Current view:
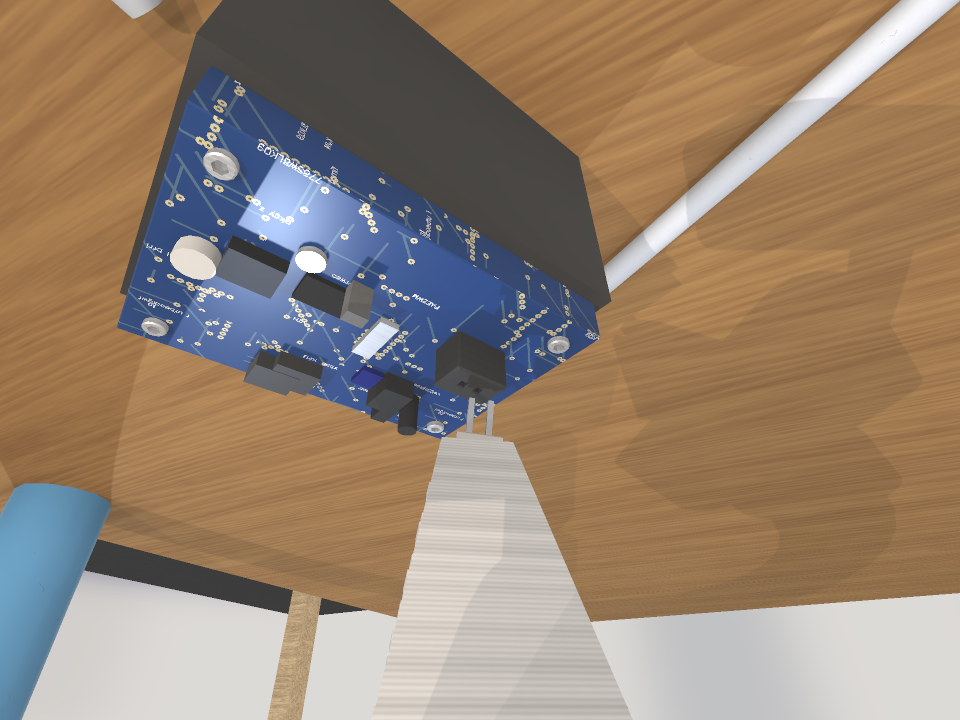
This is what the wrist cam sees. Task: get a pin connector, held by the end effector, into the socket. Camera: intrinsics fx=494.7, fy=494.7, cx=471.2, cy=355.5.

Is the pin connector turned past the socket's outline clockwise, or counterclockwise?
counterclockwise
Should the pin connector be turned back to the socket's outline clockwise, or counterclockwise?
clockwise
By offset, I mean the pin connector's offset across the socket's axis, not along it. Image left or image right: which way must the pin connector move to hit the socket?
Image left
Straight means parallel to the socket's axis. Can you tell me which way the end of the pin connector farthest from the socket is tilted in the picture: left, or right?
Left
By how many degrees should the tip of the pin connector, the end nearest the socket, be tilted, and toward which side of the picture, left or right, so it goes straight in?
5° to the left
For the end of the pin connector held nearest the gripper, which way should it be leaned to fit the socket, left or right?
right
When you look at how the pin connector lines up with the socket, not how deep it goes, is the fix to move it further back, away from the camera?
No
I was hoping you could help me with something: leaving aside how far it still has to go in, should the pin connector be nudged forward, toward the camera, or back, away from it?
forward
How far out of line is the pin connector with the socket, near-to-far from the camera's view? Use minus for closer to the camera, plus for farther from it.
+2 mm
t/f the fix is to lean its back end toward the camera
true
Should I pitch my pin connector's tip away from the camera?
Yes.
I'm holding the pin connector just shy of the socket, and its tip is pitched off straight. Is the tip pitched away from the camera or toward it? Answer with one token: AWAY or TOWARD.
TOWARD
